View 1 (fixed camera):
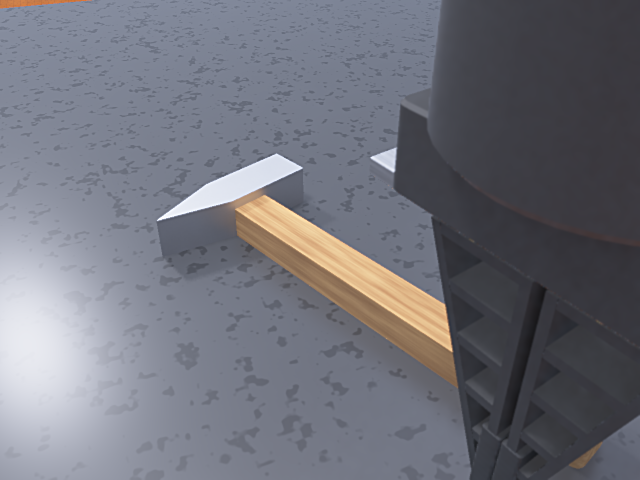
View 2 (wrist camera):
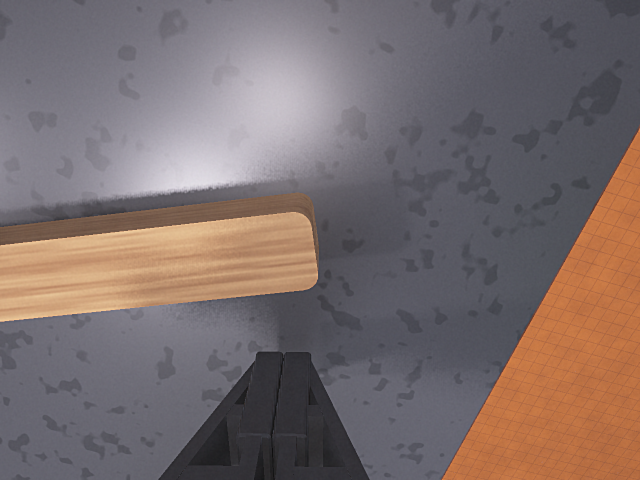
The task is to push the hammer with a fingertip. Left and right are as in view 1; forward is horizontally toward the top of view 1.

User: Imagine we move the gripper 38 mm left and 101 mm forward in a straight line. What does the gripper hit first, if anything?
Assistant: The hammer
